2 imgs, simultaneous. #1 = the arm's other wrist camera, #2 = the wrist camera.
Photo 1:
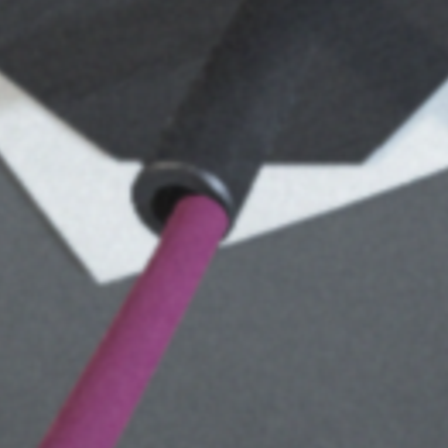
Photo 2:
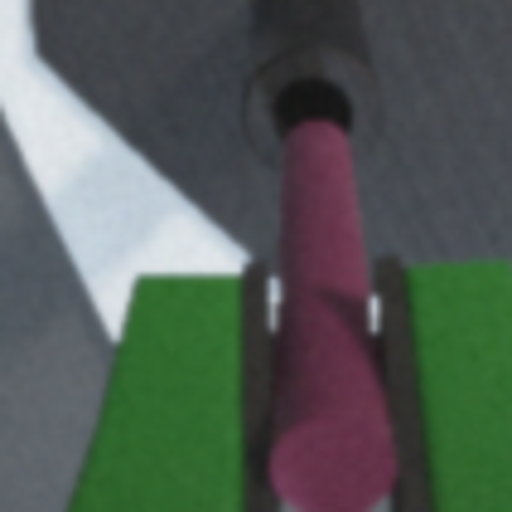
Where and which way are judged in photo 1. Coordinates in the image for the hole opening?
(180, 209)

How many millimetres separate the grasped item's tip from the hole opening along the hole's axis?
1 mm

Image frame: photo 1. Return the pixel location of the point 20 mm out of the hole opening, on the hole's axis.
(85, 377)

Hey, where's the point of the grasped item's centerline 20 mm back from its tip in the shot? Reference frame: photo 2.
(320, 239)

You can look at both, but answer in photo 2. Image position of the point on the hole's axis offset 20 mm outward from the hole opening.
(316, 194)

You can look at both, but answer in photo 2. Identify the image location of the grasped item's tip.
(316, 152)

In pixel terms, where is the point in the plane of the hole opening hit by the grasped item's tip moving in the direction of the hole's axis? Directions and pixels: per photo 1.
(205, 209)

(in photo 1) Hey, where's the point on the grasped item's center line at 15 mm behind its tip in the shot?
(134, 342)

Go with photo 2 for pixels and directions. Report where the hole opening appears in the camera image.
(312, 115)

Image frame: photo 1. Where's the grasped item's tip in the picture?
(201, 217)

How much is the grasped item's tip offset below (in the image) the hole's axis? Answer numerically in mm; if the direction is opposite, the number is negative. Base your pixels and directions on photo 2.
2

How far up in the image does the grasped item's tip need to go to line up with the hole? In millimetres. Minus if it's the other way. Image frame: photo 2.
2

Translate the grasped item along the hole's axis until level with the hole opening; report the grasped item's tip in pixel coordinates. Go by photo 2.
(315, 149)
